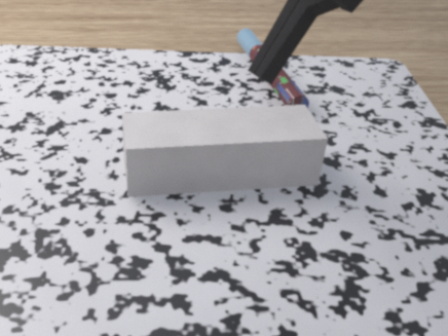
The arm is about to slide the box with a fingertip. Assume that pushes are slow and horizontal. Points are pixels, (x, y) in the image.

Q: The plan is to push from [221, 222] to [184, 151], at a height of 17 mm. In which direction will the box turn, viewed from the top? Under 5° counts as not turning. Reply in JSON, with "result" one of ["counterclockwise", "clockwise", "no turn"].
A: {"result": "clockwise"}
